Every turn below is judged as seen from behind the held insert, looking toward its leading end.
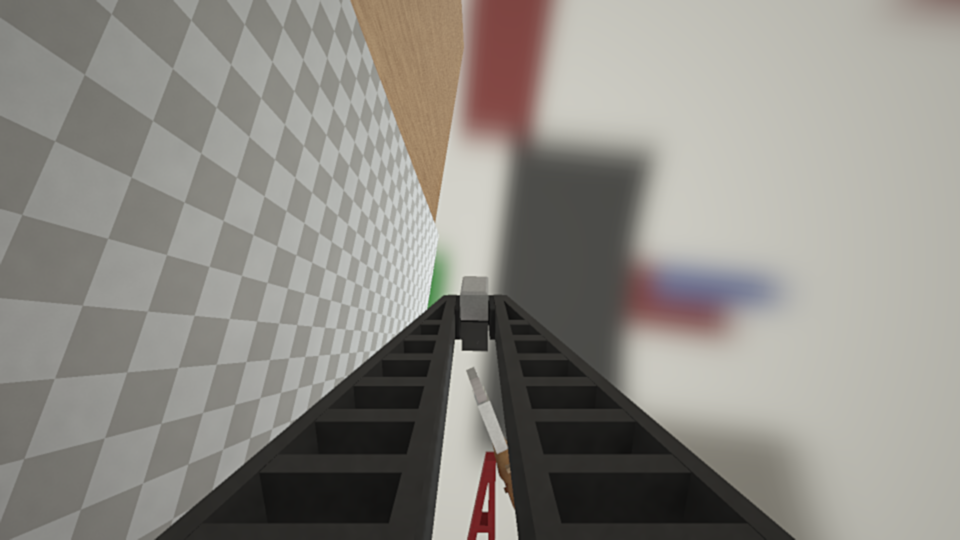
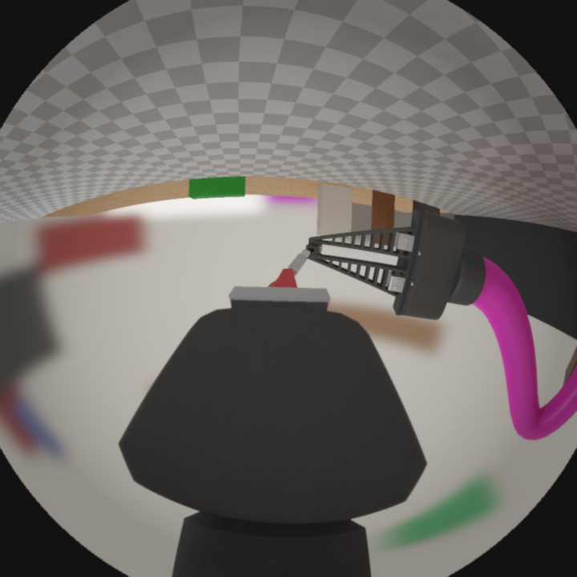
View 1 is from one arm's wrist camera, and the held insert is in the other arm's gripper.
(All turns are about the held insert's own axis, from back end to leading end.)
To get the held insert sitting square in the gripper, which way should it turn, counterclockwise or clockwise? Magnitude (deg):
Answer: 17° counterclockwise
